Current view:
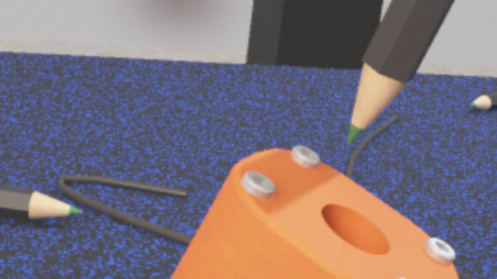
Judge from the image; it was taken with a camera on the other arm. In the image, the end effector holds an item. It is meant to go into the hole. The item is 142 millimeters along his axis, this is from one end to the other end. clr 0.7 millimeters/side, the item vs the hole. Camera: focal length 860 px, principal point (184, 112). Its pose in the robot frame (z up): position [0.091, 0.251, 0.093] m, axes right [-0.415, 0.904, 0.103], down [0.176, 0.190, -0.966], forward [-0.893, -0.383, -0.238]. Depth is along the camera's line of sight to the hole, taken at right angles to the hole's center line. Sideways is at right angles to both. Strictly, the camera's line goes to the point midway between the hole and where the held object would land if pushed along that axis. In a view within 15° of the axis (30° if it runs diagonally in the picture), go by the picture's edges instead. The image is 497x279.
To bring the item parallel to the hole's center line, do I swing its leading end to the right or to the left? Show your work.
Leading end at (349, 142)
20 mm back along its center line: (402, 40)
If it were straight, that would be at (410, 44)
The difference has a component of 8.8 px to the left
At about 6.21 px/mm, that's 8.8 / 6.21 = 1.4 mm
Its tail end leans asin(1.4 / 20) = 4° that way, so its leading end points to the right
Final answer: Left
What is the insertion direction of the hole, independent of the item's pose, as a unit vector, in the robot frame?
[-0.03, -0.38, -0.93]
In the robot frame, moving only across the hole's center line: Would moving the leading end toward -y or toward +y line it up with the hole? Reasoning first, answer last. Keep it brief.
Move to the right ≈ 7.8 mm, along [-0.07, 0.92, -0.37]
Move away from the viewer ≈ -29.2 mm, along [-1.00, -0.05, 0.05]
y: 7.8 × 0.92 + -29.2 × -0.05 = 8.6 mm
Final answer: +y
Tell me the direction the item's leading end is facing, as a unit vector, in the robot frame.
[-0.04, -0.31, -0.95]
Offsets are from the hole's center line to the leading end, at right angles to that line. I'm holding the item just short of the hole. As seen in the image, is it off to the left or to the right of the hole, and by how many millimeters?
To the left, 7.8 mm
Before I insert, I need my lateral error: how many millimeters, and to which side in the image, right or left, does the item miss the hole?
7.8 mm, left
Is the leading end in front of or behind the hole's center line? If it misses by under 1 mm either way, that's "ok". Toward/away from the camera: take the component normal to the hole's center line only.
Behind
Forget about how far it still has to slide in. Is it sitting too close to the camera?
No
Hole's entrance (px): (355, 228)
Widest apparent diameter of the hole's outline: 80 px
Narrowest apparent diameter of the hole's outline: 31 px
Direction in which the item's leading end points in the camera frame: [-0.36, 0.85, 0.38]
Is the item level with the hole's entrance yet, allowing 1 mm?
Yes
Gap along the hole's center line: 0.2 mm
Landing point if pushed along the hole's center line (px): (348, 143)
